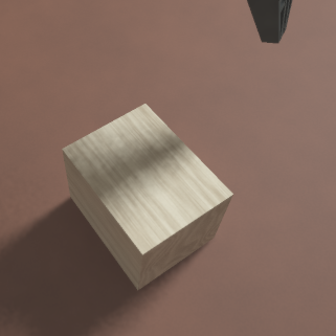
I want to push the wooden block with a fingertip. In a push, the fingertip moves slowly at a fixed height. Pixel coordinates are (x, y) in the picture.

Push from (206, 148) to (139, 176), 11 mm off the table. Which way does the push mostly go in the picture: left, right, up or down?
left

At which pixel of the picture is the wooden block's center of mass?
(141, 195)

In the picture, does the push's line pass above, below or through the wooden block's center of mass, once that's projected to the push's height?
Above it

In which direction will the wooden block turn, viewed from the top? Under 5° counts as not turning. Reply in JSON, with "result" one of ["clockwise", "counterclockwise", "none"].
{"result": "counterclockwise"}
